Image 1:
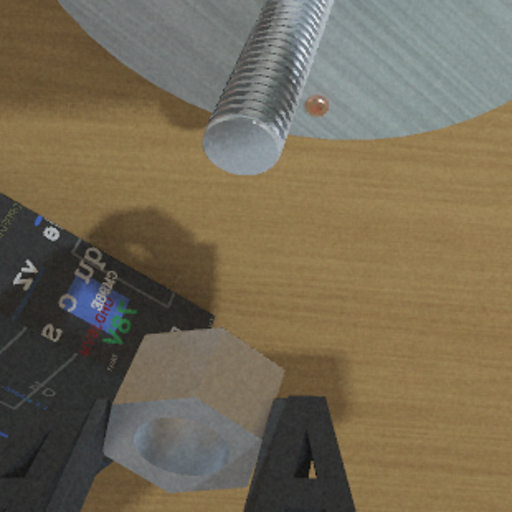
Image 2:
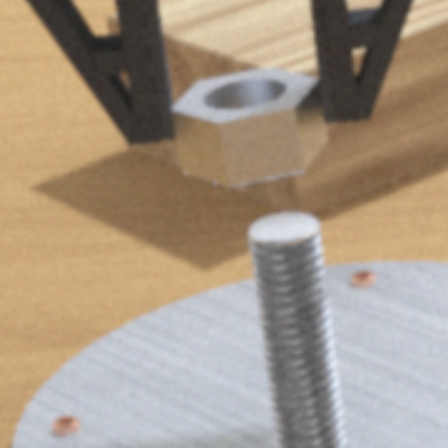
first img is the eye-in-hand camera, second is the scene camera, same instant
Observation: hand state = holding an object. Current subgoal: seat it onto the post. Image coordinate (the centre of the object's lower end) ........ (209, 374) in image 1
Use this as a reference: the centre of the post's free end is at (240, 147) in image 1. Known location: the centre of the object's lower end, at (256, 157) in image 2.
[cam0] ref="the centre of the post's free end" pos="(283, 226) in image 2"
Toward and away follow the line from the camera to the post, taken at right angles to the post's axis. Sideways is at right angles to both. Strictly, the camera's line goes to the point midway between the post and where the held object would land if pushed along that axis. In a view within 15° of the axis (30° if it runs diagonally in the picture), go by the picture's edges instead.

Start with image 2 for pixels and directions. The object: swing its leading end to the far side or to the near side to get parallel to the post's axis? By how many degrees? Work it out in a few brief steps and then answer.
Leading end at (256, 157)
10 mm back along its center line: (243, 82)
If it were straight, that would be at (246, 82)
The difference has a component of 0.0 px to the near side
At about 2.74 px/mm, that's 0.0 / 2.74 = 0.0 mm
Its rear end leans asin(0.0 / 10) = 0° that way
Final answer: 0°

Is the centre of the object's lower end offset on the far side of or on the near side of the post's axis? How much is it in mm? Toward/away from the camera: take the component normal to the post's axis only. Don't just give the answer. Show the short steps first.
Image 2: leading end at (256, 157), post at (283, 226)
Image 1: leading end at (209, 374), post at (240, 147)
Let g be the gap along the axis, d the offset away from image 2's camera, and s the offset to the right in image 2
s ≈ -2.3 mm
In image 2 it looks 8.8 mm out along the axis: 0.92 g + 0.4 d = 8.8
In image 1 it looks 24.6 mm out along the axis: 0.71 g - 0.62 d - 0.33 s = 24.6
Solving: g = 17.5 mm, d = -18.4 mm
Final answer: near side, 18.4 mm
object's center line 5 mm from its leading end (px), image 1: (193, 416)
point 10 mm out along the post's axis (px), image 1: (215, 209)
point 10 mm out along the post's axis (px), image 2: (274, 158)
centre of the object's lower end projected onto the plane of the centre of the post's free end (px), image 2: (272, 285)
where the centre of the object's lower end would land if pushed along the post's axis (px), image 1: (251, 253)
